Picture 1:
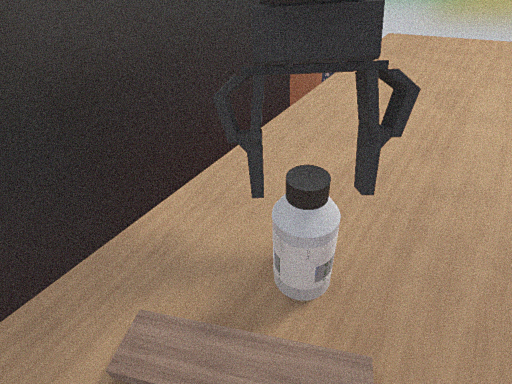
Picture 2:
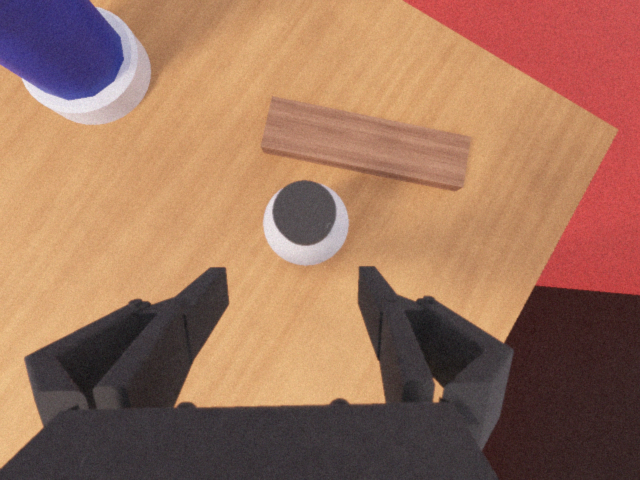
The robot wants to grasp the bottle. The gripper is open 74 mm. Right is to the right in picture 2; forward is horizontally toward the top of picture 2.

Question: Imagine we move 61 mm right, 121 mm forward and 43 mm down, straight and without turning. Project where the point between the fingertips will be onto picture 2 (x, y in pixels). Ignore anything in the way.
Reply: [378, 122]

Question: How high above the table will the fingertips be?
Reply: 19 mm

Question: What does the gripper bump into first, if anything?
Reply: The bottle

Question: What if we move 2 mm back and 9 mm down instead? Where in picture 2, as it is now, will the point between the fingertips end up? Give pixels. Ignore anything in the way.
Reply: [294, 287]

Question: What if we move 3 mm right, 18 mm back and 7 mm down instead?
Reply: [299, 315]
